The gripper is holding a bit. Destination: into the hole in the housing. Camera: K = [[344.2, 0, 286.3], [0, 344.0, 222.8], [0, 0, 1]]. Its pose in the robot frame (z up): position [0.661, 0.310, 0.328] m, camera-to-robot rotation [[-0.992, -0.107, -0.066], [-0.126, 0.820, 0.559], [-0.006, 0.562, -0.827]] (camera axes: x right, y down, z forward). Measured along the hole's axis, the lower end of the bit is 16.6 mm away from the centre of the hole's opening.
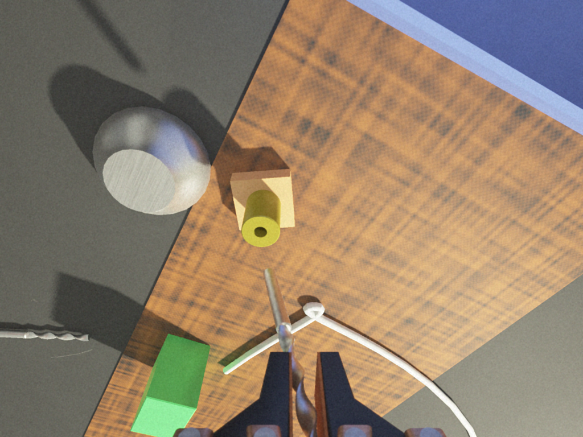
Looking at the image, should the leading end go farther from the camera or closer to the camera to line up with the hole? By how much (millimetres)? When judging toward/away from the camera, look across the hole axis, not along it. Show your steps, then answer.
Leading end at (269, 272), hole at (260, 232)
Gap along the axis ≈ 16.6 mm
Pushed straight in, it lands at (270, 246)
Its miss has a component of 13.6 px farther from the camera
Scale that way ≈ 1.86 px/mm
Offset = 13.6 / 1.86 = 7.3 mm
So: Closer, 7.3 mm
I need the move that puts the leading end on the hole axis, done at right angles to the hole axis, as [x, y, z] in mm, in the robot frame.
[5.2, -7.2, 0.0]
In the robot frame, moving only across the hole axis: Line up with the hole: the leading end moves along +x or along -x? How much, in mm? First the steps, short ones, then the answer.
Move right ≈ -5.0 mm, along [-1.00, -0.02, 0.00]
Move farther from the camera ≈ -7.3 mm, along [-0.02, 1.00, 0.00]
x: -5.0 × -1.0 + -7.3 × -0.02 = 5.1 mm
So: +x, 5.1 mm
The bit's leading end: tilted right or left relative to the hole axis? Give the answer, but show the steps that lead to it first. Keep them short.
Leading end at (269, 272)
50 mm back along its center line: (296, 375)
If it were straight, that would be at (260, 396)
The difference has a component of 32.9 px right
At about 3.68 px/mm, that's 32.9 / 3.68 = 8.9 mm
Its tail end leans asin(8.9 / 50) = 10° that way, so its leading end points left
So: Left
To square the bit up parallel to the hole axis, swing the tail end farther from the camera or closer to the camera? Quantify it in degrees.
Farther, 10 deg
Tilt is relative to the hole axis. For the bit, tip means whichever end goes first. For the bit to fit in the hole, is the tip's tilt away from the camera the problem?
Yes
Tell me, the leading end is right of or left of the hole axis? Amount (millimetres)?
Right, 5.0 mm
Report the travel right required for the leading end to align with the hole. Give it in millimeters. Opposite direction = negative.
-5.0
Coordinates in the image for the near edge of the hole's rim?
(260, 226)
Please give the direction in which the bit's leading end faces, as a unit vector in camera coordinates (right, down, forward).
[-0.19, -0.42, 0.89]
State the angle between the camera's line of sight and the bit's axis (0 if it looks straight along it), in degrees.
34 deg
